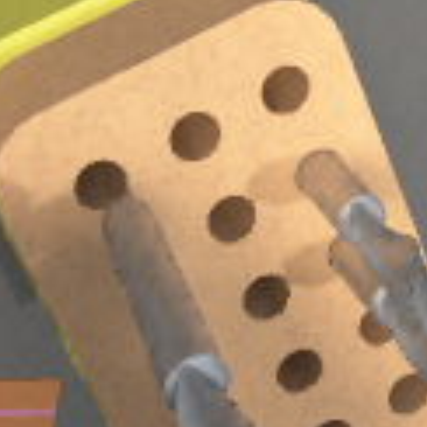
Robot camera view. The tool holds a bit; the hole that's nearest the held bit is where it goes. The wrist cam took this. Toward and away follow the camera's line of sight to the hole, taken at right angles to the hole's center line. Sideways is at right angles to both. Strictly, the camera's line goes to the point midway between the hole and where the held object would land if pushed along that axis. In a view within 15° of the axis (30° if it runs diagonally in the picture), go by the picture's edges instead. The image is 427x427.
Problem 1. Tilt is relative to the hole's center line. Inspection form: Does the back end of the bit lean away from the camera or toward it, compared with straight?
The back end leans 2° away from the camera.
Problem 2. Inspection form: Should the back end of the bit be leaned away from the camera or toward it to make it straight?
The back end should be leaned 2° toward the camera.
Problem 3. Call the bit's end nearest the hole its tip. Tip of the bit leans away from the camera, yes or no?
No
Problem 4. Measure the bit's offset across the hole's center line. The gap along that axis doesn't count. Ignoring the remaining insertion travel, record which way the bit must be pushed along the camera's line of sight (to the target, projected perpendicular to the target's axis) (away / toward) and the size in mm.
Toward, 3 mm
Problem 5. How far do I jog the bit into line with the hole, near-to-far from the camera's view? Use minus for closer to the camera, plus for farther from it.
-3 mm
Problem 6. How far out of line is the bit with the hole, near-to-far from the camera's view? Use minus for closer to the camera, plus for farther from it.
+3 mm
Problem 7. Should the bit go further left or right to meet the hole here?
left
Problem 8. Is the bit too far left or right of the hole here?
right
